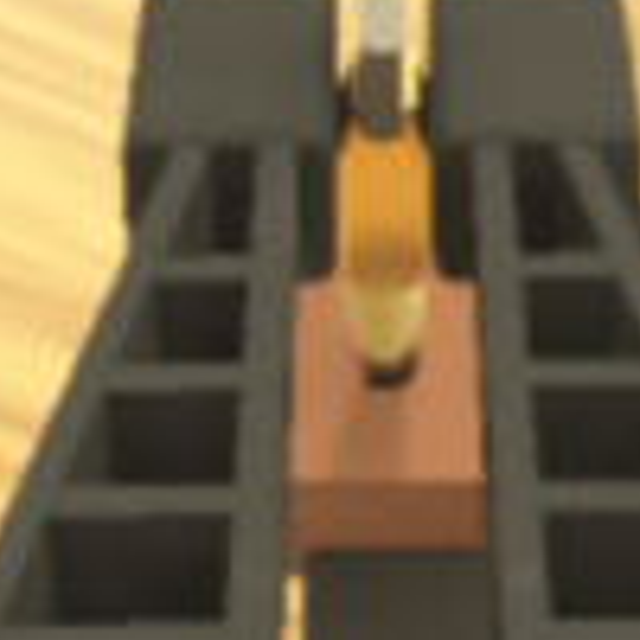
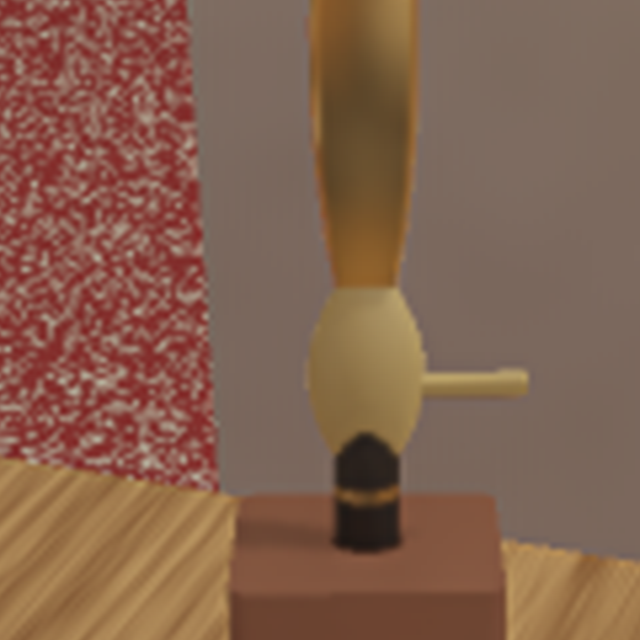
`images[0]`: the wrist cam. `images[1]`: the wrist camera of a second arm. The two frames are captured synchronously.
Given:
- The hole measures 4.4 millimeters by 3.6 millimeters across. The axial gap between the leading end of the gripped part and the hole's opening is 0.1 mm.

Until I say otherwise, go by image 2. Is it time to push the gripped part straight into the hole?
Yes. It's lined up and straight, so guide it straight in.
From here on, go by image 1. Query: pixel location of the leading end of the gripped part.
(385, 358)
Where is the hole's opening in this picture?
(385, 359)
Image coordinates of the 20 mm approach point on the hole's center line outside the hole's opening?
(384, 243)
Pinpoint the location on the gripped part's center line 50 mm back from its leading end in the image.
(382, 18)
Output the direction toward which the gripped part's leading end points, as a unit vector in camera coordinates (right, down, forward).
[0.00, 0.47, 0.89]
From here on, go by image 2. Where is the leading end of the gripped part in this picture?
(366, 538)
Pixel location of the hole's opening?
(367, 541)
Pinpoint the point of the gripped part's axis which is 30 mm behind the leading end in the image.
(363, 34)
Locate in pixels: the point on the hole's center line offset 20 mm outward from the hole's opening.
(364, 214)
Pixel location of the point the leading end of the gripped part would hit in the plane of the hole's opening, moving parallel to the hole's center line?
(367, 541)
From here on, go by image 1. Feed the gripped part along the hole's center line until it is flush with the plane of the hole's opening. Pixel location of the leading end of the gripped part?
(385, 359)
